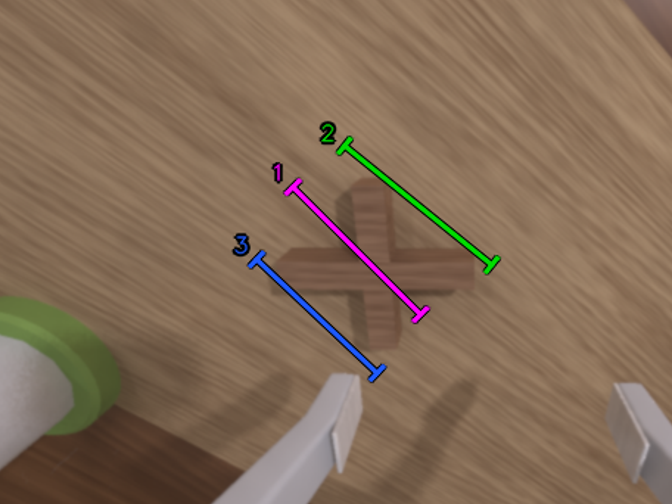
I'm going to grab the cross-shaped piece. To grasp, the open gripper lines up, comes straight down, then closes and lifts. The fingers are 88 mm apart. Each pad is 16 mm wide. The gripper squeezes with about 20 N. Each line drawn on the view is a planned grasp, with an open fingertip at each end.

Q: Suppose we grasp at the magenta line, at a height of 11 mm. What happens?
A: It's held firmly, and lifts cleanly.
